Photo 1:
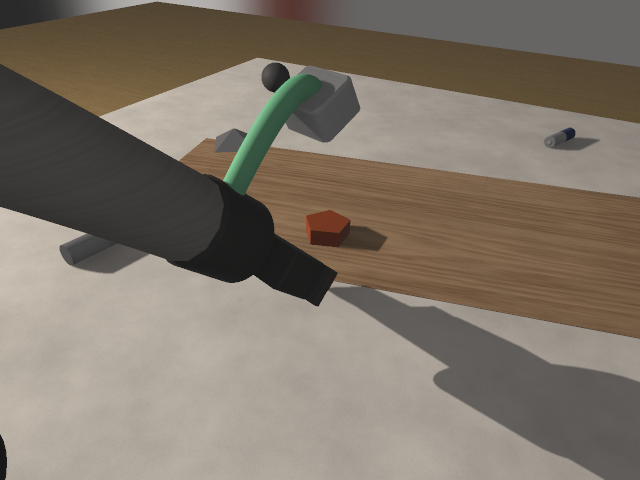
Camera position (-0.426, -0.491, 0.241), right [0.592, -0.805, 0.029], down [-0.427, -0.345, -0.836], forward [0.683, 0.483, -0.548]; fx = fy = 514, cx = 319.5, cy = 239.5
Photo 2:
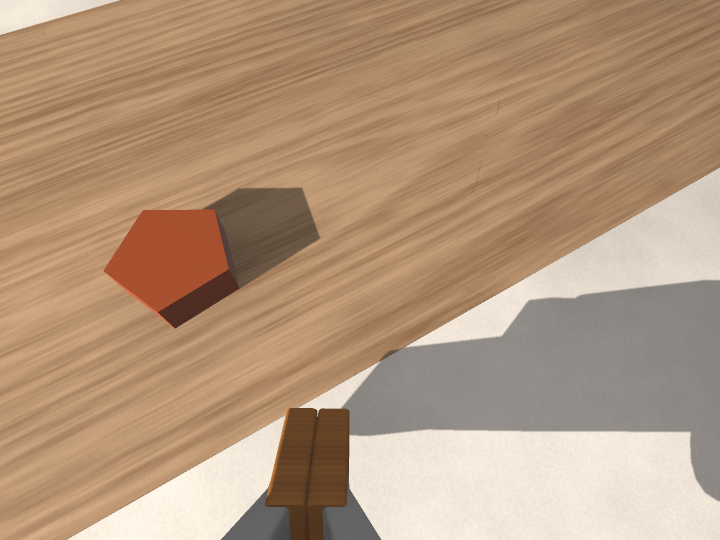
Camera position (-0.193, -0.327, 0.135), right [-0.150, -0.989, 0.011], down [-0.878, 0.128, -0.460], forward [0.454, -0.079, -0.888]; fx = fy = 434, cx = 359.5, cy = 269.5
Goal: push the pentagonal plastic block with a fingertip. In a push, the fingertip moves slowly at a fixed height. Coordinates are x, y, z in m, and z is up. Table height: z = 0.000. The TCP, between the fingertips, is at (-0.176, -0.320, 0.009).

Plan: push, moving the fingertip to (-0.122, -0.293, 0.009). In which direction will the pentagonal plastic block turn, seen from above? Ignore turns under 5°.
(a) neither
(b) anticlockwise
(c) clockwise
b
